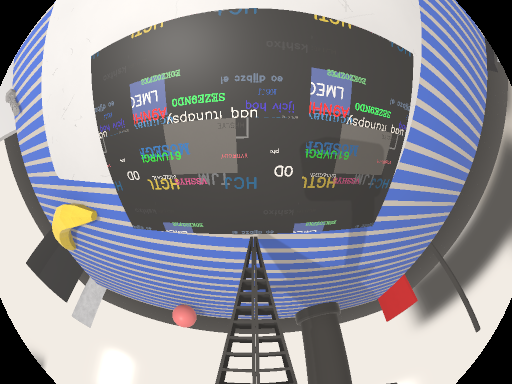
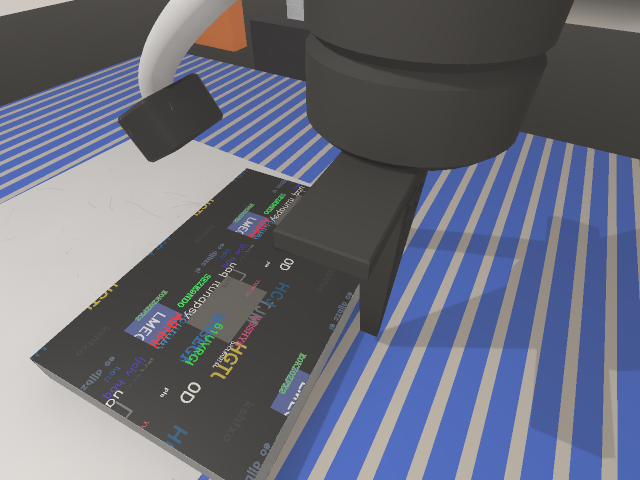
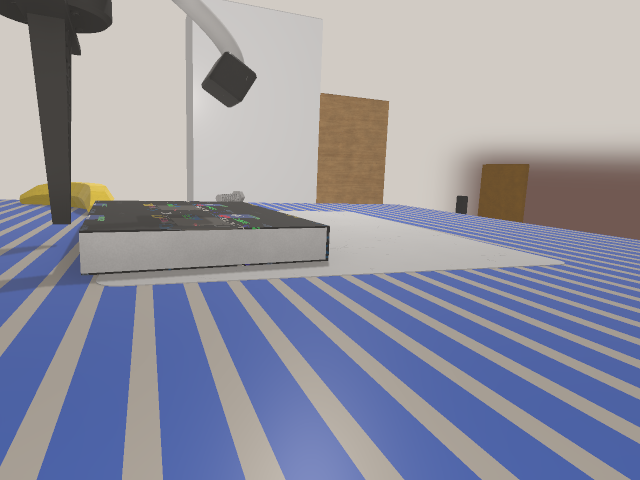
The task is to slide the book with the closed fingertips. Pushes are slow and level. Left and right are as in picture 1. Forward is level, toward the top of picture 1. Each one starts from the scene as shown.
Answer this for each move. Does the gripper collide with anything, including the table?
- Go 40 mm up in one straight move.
No.
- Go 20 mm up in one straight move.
No.
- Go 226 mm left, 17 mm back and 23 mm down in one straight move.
Yes.
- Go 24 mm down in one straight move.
Yes.
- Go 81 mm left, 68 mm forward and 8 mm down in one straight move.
Yes.
